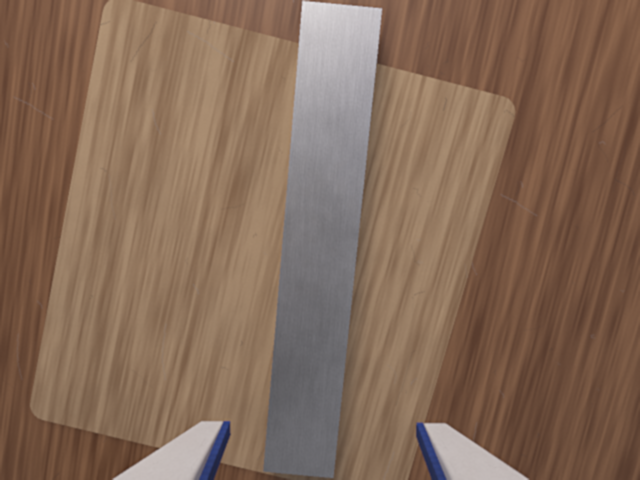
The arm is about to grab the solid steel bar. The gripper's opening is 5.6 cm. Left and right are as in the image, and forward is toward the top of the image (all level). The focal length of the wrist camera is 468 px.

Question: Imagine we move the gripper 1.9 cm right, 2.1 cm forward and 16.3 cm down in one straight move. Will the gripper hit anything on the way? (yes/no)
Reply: yes

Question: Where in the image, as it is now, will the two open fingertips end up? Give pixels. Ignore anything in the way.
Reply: [309, 265] and [396, 266]
